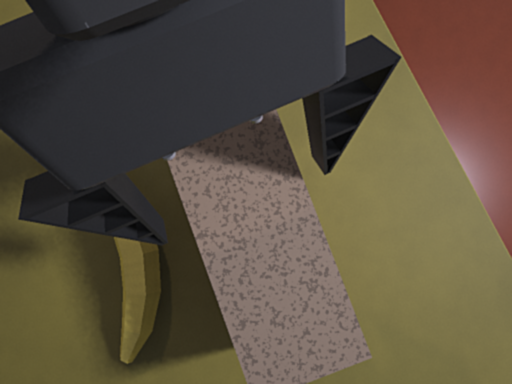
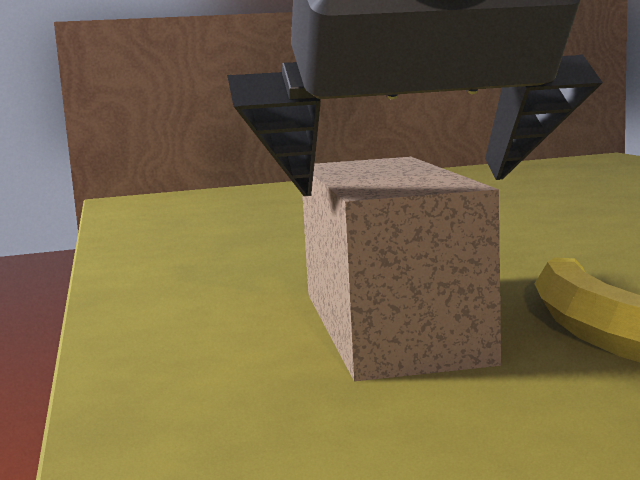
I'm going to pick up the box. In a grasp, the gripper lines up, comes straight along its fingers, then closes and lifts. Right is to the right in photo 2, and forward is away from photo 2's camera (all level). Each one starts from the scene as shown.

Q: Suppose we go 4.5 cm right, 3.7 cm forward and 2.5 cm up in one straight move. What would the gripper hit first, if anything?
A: Nothing

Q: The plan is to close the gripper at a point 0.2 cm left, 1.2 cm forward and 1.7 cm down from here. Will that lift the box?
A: Yes.

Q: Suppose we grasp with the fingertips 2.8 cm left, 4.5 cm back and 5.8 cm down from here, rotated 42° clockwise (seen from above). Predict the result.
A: A finger catches its edge, and pushes it aside.

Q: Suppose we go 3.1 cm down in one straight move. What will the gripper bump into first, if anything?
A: Nothing

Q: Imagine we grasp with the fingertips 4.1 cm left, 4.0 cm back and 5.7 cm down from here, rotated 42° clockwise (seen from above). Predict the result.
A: It slips out as the fingers close.

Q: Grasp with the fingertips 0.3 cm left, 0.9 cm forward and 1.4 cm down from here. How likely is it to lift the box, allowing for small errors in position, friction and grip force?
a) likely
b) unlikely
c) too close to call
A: a

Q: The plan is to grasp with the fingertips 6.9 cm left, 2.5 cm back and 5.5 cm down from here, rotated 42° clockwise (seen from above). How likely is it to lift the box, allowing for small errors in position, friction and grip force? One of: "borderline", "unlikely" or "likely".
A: unlikely

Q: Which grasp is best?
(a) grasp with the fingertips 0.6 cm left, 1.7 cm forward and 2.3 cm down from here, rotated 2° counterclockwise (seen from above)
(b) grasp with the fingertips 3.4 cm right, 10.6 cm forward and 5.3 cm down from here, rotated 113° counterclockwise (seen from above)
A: (a)

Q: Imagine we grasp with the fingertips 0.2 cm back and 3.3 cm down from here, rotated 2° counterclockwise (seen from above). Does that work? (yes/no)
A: yes

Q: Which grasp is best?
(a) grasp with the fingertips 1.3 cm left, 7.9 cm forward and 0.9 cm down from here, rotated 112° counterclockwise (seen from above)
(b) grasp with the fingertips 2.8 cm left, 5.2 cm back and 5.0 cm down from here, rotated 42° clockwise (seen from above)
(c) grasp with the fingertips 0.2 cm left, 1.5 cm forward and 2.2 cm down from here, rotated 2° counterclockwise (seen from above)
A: (c)
